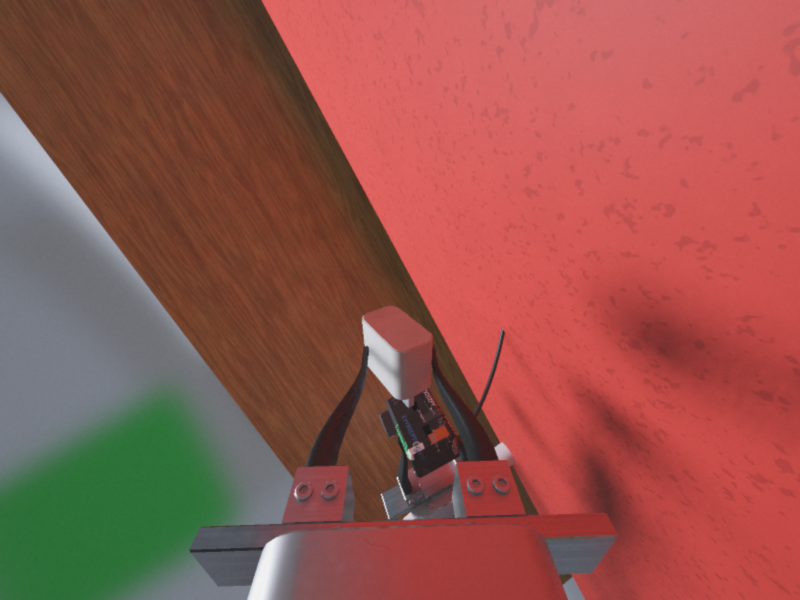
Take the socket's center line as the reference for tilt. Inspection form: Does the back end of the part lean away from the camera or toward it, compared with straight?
The back end leans 4° away from the camera.
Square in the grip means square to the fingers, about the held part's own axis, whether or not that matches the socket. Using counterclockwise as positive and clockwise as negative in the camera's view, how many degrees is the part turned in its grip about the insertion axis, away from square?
+32°
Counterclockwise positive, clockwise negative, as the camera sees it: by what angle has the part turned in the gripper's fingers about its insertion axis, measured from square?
32°
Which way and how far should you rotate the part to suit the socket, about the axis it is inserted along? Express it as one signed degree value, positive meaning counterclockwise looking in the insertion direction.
-12°
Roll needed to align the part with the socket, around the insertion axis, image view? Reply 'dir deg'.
cw 12
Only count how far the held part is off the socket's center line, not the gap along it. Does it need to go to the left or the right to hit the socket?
right
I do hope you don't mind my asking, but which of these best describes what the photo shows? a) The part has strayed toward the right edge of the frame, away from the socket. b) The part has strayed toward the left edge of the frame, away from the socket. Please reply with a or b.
b
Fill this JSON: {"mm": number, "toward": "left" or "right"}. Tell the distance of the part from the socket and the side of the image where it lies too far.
{"mm": 8.7, "toward": "left"}
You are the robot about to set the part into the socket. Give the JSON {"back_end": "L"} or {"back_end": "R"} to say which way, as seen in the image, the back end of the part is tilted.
{"back_end": "R"}
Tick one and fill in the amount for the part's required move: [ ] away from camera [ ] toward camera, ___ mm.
Away from camera, 11.4 mm
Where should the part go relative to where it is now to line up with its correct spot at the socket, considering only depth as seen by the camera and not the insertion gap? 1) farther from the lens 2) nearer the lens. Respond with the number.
1
